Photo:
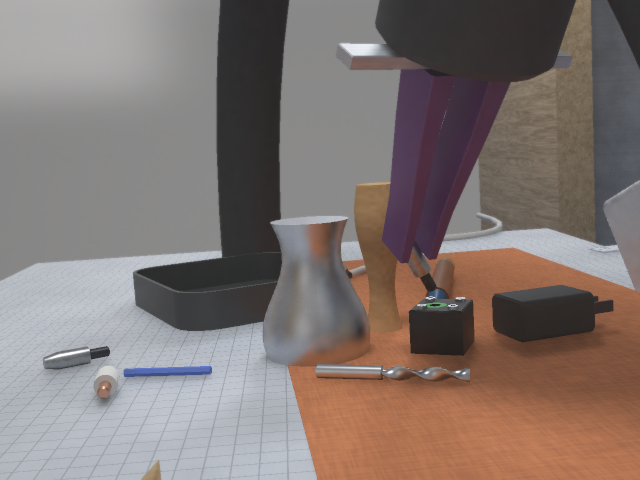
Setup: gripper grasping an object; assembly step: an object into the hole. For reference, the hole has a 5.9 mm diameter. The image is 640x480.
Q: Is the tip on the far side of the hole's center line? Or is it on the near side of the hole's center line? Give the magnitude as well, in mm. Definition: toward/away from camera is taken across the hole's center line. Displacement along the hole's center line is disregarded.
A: Can't tell exactly from this view: somewhere between 9.0 mm to the near side and 2.0 mm to the far side. A closer look or another angle would help.

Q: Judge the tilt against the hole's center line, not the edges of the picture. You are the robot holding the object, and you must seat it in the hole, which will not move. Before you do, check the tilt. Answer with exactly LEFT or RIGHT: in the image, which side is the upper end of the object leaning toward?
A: LEFT

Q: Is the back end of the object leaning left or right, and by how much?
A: Left, 24.3°

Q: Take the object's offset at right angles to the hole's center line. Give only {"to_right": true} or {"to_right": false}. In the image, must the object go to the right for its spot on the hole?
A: {"to_right": true}

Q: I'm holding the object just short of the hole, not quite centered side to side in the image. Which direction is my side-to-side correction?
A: Rightward.

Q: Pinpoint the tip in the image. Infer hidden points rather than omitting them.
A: x=432, y=289

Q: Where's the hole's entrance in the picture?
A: x=435, y=305

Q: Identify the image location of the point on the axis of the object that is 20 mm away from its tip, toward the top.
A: x=414, y=257

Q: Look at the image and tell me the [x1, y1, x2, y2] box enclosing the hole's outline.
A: [429, 303, 440, 306]

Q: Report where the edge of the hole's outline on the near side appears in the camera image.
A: x=435, y=306

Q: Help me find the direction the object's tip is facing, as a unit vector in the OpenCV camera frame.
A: [0.50, 0.81, 0.31]

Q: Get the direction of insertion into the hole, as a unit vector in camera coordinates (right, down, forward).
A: [0.06, 0.99, 0.12]

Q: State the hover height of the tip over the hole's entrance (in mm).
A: 8.3 mm

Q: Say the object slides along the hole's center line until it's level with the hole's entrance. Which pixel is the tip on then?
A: x=433, y=305

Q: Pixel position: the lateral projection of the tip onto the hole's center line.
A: x=434, y=289

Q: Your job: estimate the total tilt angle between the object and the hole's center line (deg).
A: 29.1°
